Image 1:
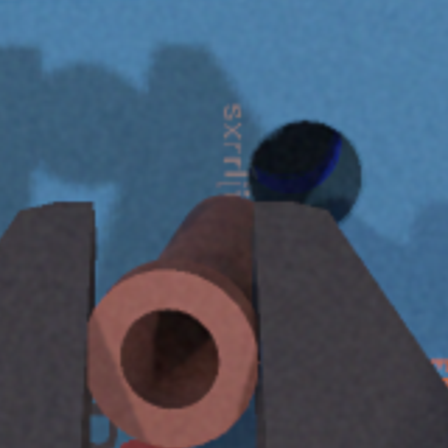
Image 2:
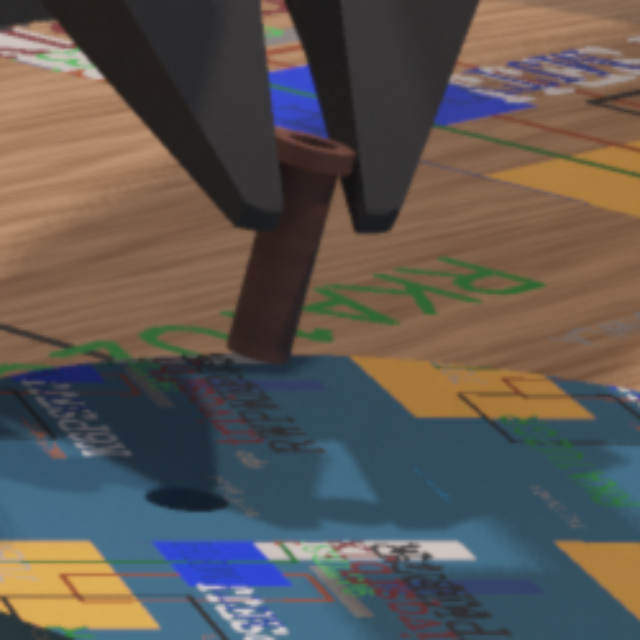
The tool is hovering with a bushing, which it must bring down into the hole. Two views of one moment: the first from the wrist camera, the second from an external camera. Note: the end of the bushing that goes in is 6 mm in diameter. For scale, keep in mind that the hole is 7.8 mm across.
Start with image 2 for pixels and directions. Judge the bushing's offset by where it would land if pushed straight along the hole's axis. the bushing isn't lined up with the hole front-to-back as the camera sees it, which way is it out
back, away from the camera
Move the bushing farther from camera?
No
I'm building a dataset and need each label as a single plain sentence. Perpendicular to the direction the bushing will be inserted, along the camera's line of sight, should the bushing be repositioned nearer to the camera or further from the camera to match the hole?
It should be repositioned nearer to the camera.
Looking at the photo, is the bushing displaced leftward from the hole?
No
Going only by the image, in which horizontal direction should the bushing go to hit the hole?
Leftward
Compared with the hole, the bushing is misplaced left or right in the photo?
Right
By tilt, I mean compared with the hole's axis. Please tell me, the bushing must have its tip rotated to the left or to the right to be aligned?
To the right.
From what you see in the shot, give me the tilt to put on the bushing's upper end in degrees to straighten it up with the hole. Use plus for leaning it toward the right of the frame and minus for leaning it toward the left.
-9°
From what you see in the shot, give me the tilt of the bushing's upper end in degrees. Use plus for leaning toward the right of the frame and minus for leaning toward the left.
9°
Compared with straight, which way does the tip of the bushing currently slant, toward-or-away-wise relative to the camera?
Toward the camera
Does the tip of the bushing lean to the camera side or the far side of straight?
It leans to the camera side, by 3°.
